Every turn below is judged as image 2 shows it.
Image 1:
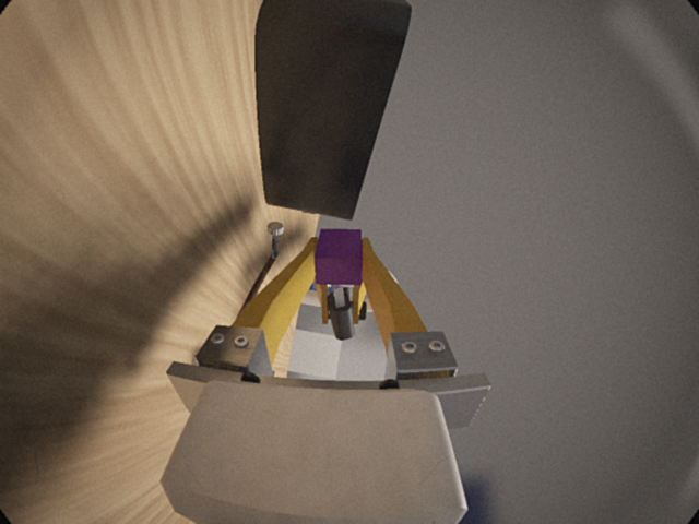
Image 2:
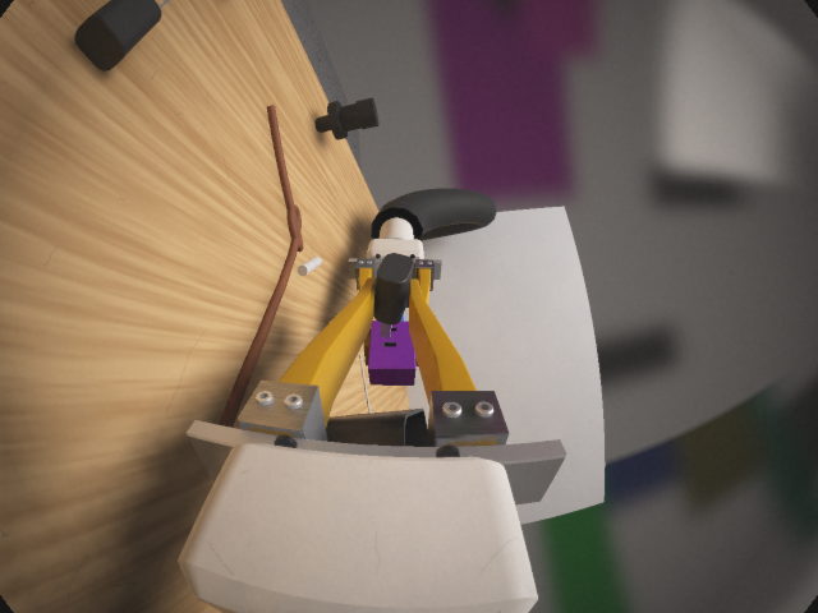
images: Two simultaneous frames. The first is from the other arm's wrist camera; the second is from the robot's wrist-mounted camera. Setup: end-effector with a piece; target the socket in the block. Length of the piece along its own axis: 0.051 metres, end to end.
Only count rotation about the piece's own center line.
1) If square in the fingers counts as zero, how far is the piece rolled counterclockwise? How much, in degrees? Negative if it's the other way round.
-13.8
